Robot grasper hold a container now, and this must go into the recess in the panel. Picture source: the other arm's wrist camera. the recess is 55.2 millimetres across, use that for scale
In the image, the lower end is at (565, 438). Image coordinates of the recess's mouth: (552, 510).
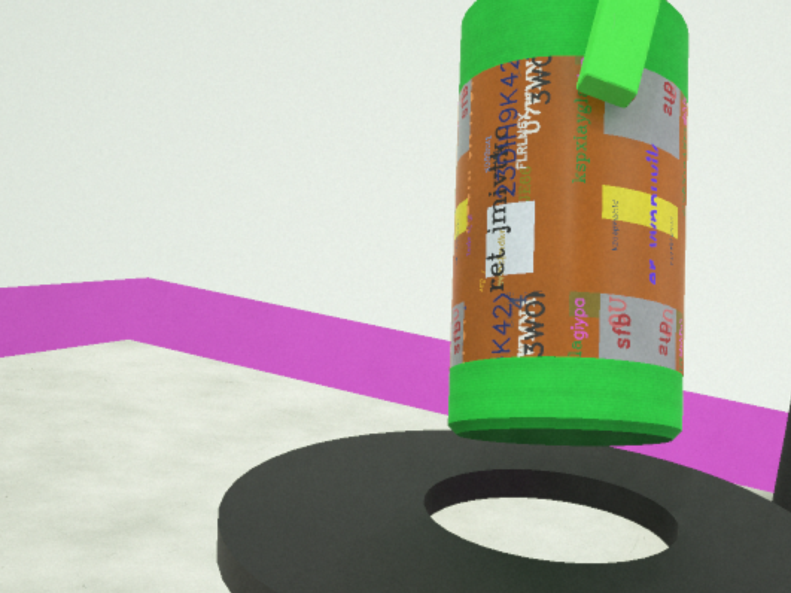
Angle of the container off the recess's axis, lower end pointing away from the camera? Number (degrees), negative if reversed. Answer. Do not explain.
-20.1
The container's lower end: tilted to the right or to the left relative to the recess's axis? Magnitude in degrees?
right, 6.1 degrees
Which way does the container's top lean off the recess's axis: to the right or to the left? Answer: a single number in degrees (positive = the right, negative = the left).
-6.1
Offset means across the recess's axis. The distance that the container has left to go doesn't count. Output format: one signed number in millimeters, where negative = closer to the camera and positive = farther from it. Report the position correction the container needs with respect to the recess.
-7.8
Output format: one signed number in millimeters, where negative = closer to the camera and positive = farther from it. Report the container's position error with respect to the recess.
7.8
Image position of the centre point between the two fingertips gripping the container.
(567, 146)
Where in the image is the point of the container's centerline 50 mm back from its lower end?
(570, 214)
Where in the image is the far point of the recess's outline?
(558, 472)
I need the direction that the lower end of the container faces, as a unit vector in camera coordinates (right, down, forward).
[-0.02, 1.00, -0.07]
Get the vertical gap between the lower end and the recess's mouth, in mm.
14.2 mm
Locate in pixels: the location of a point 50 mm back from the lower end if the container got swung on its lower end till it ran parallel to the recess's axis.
(596, 205)
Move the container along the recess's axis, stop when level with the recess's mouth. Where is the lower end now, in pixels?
(556, 499)
